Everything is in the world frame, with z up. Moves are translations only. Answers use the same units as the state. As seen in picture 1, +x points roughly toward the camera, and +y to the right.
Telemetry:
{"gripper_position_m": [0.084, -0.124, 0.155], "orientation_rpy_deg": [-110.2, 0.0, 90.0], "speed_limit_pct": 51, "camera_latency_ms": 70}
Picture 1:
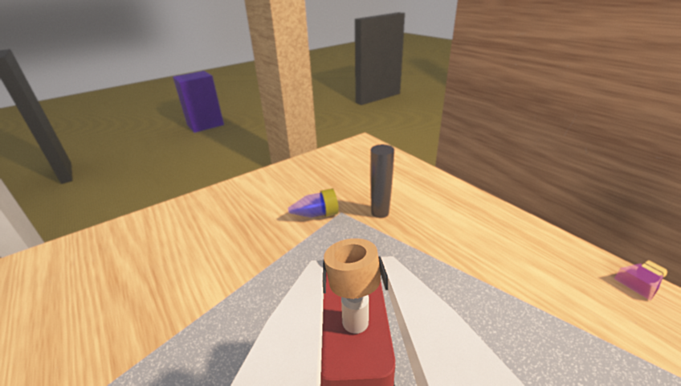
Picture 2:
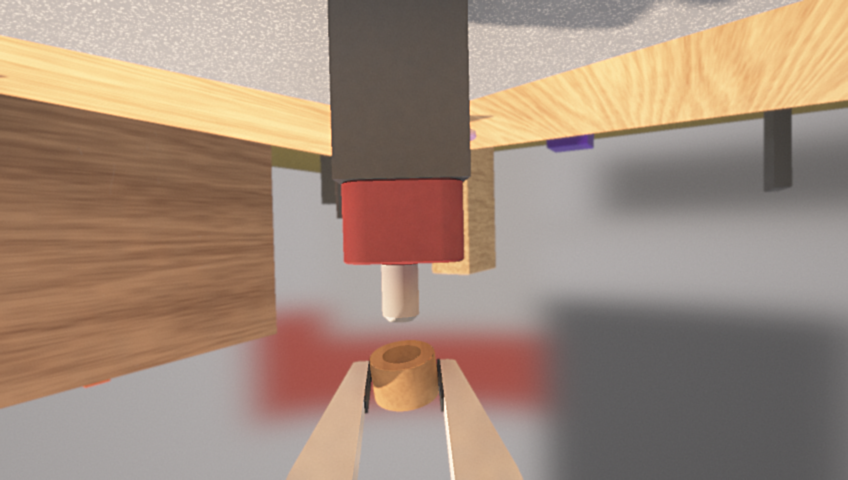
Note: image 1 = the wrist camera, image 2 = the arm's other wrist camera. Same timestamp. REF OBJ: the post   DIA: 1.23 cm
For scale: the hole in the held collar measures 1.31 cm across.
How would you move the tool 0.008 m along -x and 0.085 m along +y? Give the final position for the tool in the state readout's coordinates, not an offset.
[0.076, -0.039, 0.155]

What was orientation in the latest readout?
[-110.2, 0.0, 90.0]
